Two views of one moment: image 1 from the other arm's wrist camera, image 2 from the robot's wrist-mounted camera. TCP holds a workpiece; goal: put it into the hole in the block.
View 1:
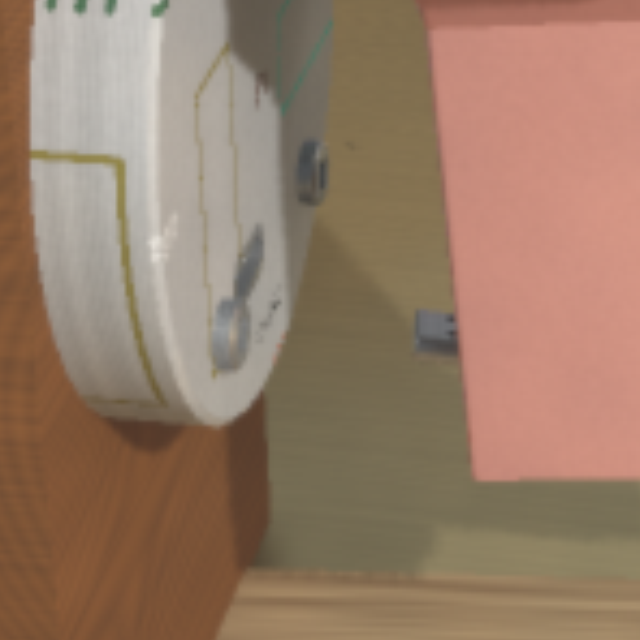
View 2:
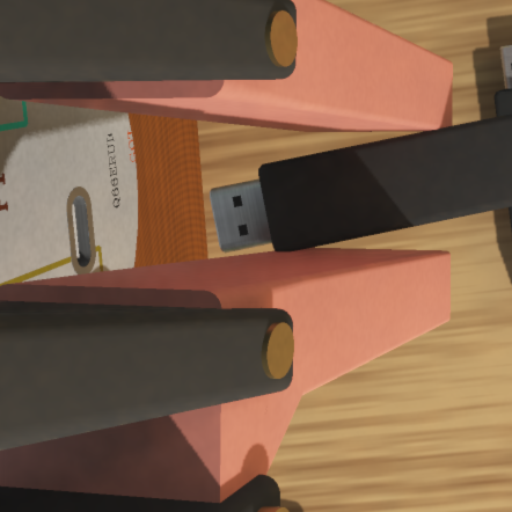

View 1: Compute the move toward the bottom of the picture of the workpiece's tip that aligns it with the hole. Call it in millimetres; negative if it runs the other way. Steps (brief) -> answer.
Tip at x=414, y=334, hole at x=248, y=268
Gap along the axis ≈ 14.7 mm
Pushed straight in, it lands at x=252, y=321
Its miss has a component of 53.0 px toward the bottom of the picture
Scale that way ≈ 11.24 px/mm
Offset = 53.0 / 11.24 = 4.7 mm
So: -4.7

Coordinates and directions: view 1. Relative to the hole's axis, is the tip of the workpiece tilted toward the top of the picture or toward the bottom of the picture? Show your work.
Tip at x=414, y=334
10 mm back along its center line: x=526, y=350
If it were straight, that would be at x=526, y=343
The difference has a component of 7.4 px toward the bottom of the picture
At about 11.35 px/mm, that's 7.4 / 11.35 = 0.7 mm
Its back end leans asin(0.7 / 10) = 4° that way, so its tip points toward the top of the picture
So: up

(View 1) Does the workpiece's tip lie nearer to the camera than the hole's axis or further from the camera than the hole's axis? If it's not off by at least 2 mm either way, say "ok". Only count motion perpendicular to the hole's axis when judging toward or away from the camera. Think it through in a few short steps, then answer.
View 1: tip at x=414, y=334, hole at x=248, y=268
View 2: tip at x=216, y=220, hole at x=81, y=231
Let g be the gap along the axis, d the offset away from view 1's camera, and s the offset downward in view 1
s ≈ 4.7 mm
In view 1 it looks 14.9 mm out along the axis: 0.97 g + 0.23 d = 14.9
In view 2 it looks -1.3 mm across the axis (down is positive): -0.95 d + 0.31 s = -1.3
Solving: g = 14.7 mm, d = 2.9 mm
So: further

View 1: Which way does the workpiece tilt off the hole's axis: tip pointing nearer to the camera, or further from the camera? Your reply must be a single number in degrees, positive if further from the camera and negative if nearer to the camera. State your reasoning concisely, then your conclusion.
If it were straight, the workpiece would be seen about 80° from end-on
It's seen about 93° from end-on
Its back end leans 93 - 80 = 13° further from the camera, so its tip points nearer to the camera
So: -13

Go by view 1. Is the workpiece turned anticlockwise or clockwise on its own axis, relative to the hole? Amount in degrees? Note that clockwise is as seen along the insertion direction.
clockwise, 9°

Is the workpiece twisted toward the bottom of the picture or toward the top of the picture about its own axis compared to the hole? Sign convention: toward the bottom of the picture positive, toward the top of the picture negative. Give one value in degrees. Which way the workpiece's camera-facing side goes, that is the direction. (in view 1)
-9
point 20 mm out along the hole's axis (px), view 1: x=472, y=284
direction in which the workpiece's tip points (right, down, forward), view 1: [-0.99, -0.14, -0.03]
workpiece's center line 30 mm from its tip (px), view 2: x=452, y=173
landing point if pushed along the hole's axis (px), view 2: x=105, y=221

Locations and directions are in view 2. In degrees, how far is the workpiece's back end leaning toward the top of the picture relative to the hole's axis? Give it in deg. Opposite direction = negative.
11
